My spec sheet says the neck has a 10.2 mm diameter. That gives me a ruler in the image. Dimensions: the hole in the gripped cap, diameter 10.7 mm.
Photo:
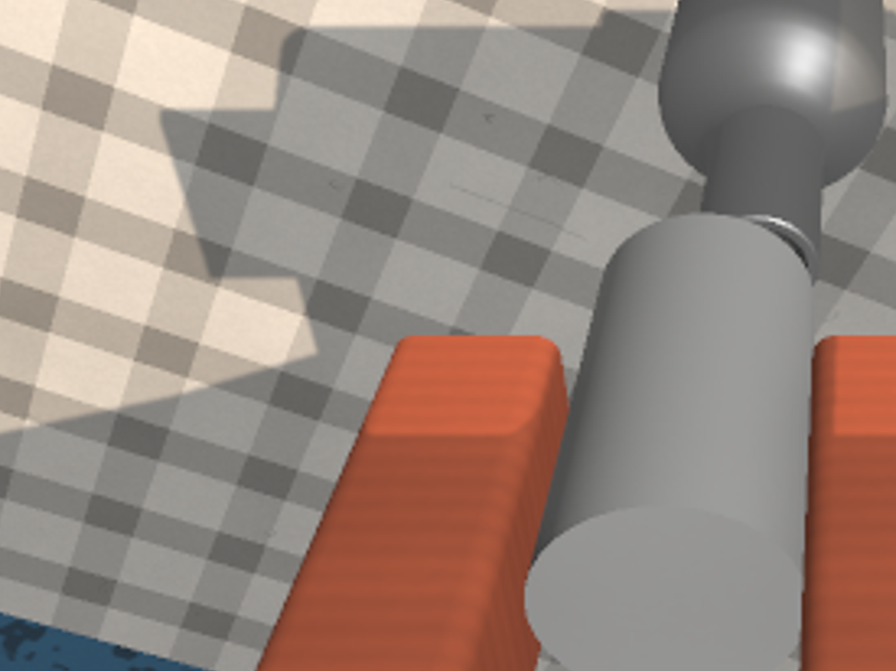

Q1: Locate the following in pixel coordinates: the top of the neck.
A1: (755, 267)
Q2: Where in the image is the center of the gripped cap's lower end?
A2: (707, 298)
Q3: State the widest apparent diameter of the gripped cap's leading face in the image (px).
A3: 214 px
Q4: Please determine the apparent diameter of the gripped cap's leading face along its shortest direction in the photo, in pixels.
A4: 167 px
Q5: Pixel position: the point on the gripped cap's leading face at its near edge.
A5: (717, 211)
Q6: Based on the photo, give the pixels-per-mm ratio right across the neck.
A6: 12.6
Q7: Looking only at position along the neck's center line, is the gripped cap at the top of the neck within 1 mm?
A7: no
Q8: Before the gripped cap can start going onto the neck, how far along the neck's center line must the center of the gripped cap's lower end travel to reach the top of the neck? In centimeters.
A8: 1.17 cm
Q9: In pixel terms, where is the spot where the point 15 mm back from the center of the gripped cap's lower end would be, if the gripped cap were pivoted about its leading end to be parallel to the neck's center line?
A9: (681, 474)
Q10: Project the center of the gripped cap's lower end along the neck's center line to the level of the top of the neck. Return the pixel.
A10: (723, 193)
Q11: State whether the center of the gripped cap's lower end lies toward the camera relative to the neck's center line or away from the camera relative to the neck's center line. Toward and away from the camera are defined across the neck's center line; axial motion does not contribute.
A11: toward
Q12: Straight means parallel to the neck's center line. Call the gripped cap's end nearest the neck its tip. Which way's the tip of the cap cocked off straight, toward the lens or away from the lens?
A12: Away
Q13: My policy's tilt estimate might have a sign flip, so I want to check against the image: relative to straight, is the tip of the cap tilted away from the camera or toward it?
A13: The tip is tilted away from the camera.
